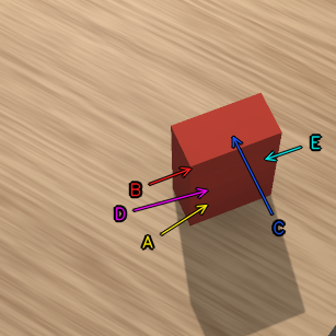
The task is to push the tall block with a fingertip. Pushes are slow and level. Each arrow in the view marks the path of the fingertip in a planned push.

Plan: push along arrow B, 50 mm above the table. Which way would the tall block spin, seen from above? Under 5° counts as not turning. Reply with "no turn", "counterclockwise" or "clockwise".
no turn
